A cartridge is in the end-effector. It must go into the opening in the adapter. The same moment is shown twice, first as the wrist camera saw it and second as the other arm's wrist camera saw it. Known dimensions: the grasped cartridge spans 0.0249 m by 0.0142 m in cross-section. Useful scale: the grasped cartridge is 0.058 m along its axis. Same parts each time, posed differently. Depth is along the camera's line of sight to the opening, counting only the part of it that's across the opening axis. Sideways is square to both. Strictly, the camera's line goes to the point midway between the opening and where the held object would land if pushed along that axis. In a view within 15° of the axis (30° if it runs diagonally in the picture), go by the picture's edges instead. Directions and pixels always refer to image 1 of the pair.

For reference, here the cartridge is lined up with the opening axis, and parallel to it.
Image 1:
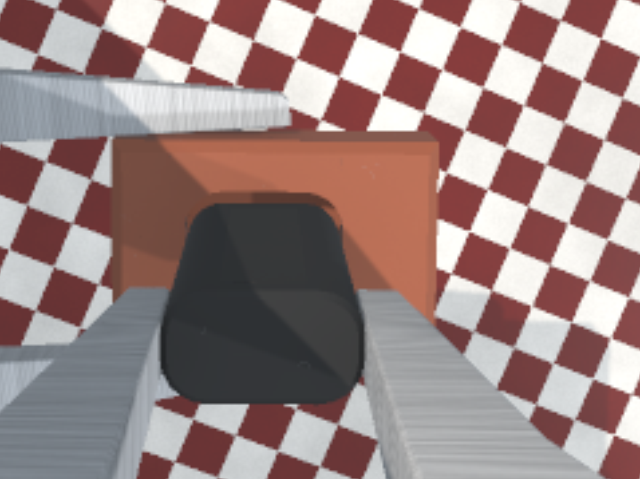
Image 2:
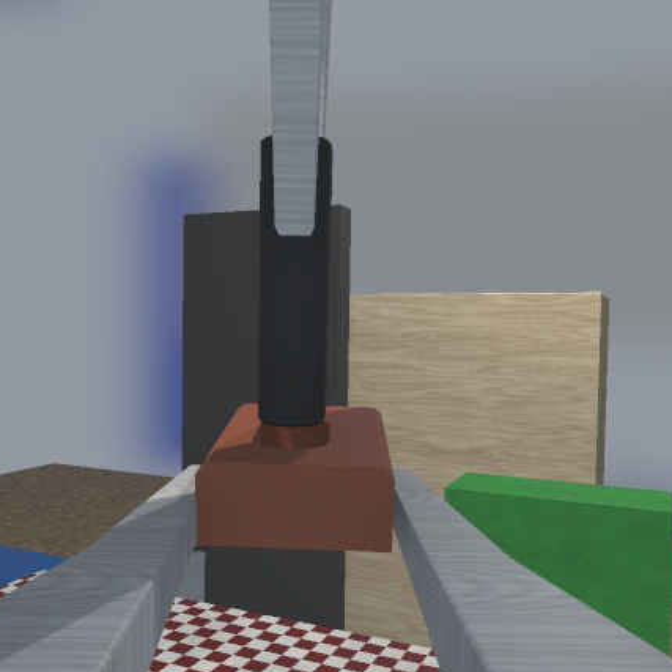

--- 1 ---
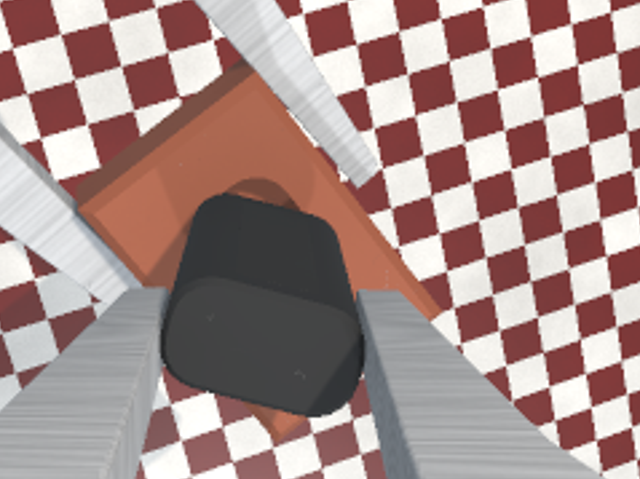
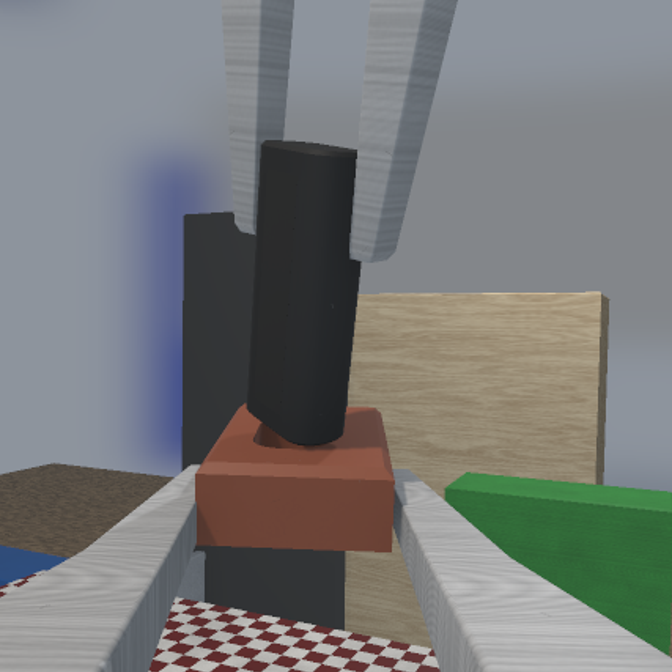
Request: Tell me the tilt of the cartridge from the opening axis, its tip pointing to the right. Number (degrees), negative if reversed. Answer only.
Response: +6
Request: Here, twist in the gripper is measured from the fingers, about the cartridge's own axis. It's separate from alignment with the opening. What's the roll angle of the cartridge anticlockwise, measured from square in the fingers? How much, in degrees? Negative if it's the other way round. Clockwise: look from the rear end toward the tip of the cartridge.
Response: -15
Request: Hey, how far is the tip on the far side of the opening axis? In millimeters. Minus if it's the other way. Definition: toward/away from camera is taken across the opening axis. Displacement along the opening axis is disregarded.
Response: -2.8
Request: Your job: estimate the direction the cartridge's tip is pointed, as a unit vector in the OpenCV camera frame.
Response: [-0.02, -0.10, 0.99]
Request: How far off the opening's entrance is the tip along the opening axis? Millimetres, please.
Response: 3.0 mm

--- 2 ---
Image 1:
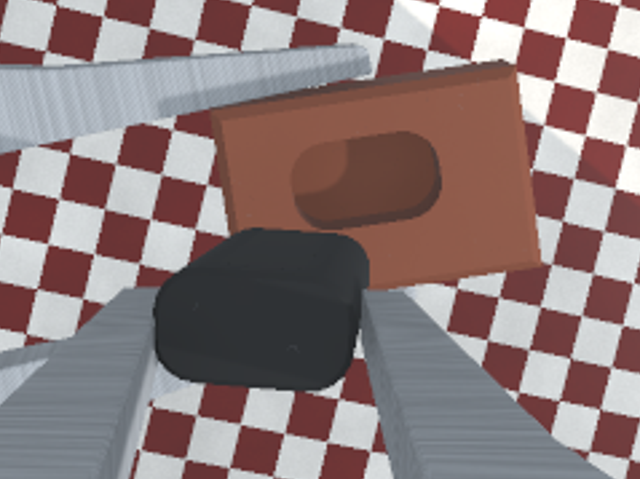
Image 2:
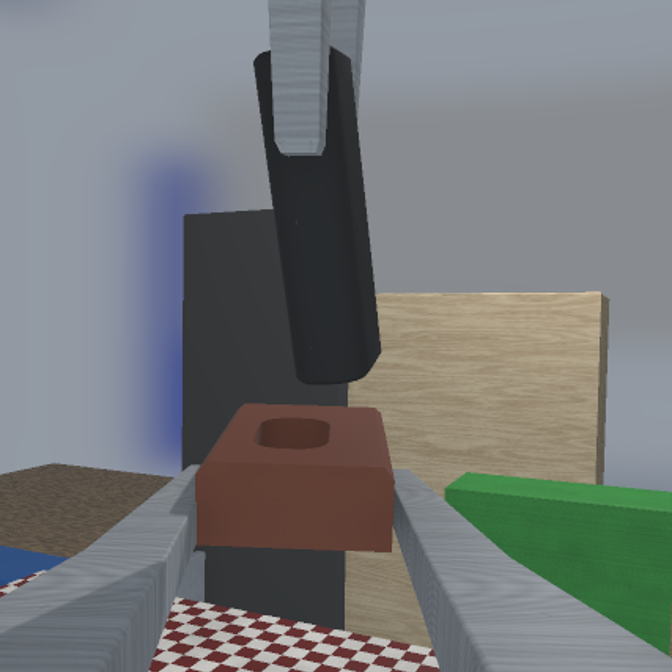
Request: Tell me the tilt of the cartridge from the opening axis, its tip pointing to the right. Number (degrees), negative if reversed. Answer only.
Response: +6
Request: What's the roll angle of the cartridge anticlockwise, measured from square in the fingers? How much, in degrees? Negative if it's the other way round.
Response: -3
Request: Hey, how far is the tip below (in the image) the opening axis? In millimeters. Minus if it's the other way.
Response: +12.3
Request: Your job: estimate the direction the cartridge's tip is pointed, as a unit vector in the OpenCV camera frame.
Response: [0.10, 0.02, 1.00]
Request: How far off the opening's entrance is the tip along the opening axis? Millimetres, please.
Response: 17.3 mm
